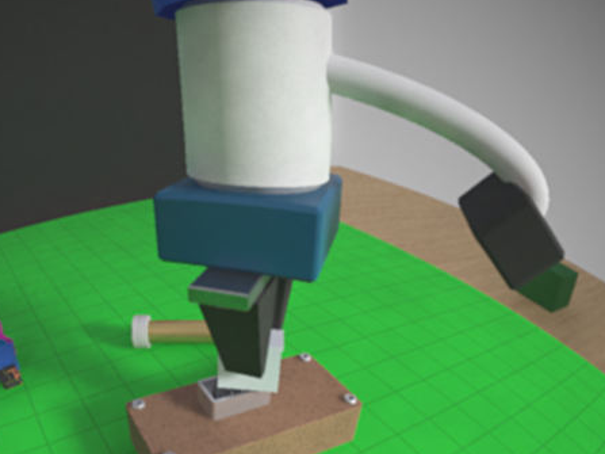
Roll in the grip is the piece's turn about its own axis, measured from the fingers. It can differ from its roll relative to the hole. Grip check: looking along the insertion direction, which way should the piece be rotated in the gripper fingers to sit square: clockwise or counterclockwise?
Clockwise
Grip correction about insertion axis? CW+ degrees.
+14°
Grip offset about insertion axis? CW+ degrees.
-14°
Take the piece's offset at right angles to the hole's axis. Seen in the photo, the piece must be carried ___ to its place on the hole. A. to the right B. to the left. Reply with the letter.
B
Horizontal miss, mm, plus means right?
6.6 mm
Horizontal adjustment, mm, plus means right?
-6.6 mm
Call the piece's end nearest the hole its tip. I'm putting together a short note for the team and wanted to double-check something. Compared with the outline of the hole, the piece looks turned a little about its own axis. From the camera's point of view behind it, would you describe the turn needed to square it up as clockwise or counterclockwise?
Counterclockwise
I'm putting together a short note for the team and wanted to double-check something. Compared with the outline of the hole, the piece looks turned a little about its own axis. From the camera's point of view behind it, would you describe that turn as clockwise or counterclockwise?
Clockwise
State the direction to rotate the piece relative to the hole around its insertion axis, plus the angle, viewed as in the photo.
counterclockwise, 33°
